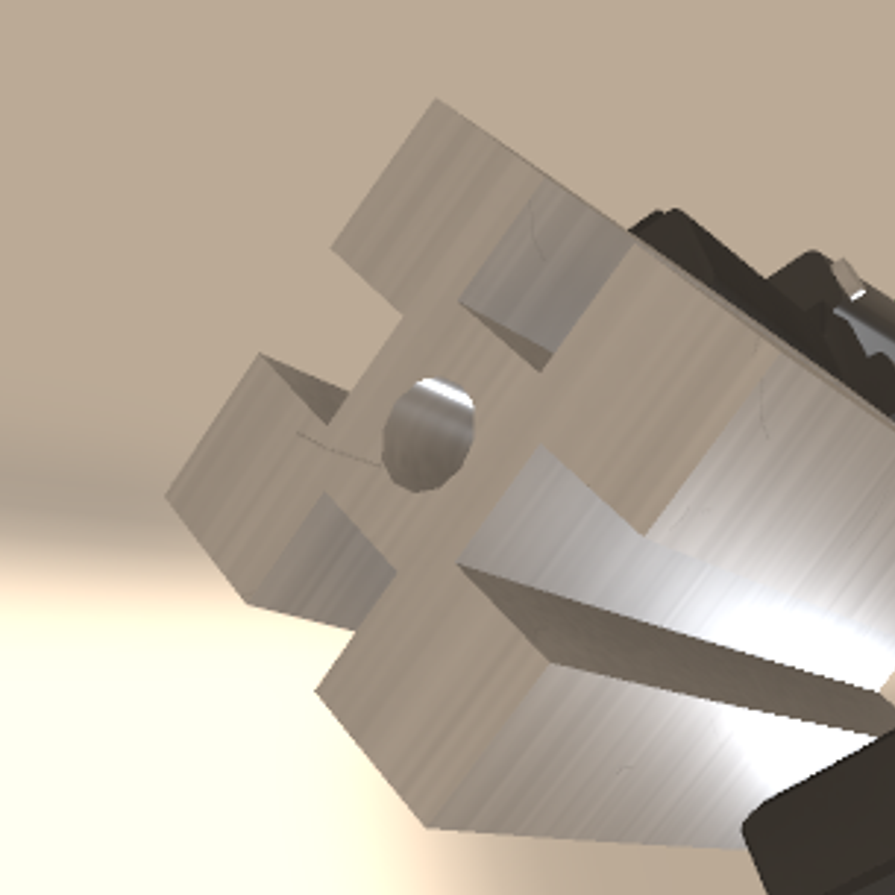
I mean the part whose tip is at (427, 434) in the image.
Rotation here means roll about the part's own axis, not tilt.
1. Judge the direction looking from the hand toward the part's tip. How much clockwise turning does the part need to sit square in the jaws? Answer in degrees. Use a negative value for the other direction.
-22.6

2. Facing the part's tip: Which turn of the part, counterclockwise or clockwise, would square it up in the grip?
Clockwise

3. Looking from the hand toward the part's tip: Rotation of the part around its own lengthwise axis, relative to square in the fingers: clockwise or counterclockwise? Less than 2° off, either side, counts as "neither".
Clockwise

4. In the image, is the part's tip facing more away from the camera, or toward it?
Toward

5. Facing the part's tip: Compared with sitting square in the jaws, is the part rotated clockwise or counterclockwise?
Counterclockwise
